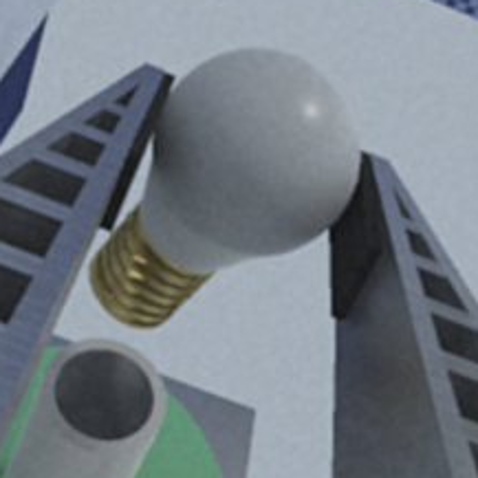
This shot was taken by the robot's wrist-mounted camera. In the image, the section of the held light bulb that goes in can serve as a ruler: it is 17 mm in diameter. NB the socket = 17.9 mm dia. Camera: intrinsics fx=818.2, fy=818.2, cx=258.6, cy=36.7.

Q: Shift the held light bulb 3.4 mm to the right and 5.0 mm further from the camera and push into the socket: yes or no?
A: No. That move goes the wrong way. Swing the held light bulb's rear end 14 degrees to the left, pivoting on its leading end. Shift the held light bulb 3.4 mm to the right and 5.0 mm nearer to the camera. Then push it straight in.
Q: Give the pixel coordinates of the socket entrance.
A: (105, 392)
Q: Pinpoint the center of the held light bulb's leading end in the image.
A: (130, 287)
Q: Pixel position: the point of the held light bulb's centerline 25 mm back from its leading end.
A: (213, 196)
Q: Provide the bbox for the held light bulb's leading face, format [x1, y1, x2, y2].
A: [90, 248, 169, 328]
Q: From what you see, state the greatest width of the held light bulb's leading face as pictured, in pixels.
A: 92
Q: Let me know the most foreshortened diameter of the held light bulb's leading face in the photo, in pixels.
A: 66
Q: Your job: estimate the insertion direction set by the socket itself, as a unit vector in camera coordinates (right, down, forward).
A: [-0.37, 0.81, 0.46]
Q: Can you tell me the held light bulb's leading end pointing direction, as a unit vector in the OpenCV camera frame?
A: [-0.58, 0.69, 0.42]
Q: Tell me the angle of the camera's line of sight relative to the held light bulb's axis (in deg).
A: 47
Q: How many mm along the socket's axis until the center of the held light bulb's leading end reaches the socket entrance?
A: 20.3 mm
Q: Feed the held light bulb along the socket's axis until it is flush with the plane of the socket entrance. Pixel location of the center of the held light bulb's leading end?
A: (97, 362)
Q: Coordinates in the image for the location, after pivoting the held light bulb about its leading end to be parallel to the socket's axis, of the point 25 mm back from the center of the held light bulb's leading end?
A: (178, 178)
